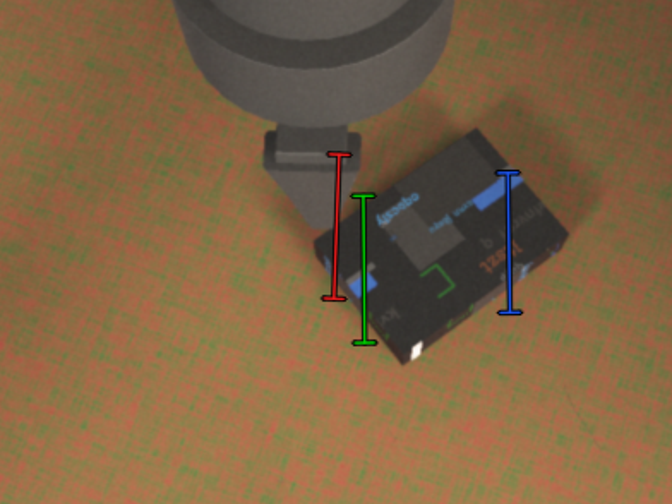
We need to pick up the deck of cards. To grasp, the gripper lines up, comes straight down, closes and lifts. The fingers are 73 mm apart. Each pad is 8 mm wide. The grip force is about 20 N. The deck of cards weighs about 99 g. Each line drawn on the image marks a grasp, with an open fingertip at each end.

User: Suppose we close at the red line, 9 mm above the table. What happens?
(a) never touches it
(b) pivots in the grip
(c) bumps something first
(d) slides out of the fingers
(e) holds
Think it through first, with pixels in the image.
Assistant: Open fingertips: (333, 298) and (339, 154)
Way in: clear.
The fingers overlap it by 10 mm from their tips.
They meet a corner or a slope.
That's too steep for friction to hold.
Answer: d
